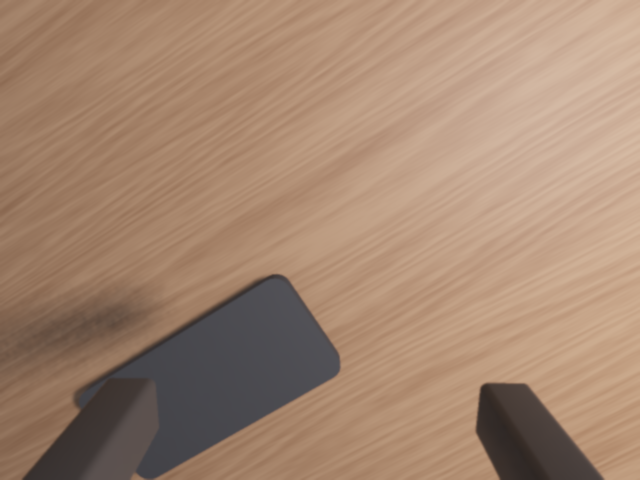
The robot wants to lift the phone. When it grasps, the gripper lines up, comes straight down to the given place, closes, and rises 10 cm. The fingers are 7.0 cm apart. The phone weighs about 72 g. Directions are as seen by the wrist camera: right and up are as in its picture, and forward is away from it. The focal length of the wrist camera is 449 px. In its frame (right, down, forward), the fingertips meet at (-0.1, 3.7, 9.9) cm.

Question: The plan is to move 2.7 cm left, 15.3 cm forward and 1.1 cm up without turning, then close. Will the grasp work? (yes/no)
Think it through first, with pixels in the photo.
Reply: Open fingertips: (208, 284) and (333, 285)
Their height above the table: 0.6 cm
Way in: clear.
The fingers overlap it by 0.3 cm from their tips.
They meet a corner or a slope.
That's too steep for friction to hold.
Answer: no
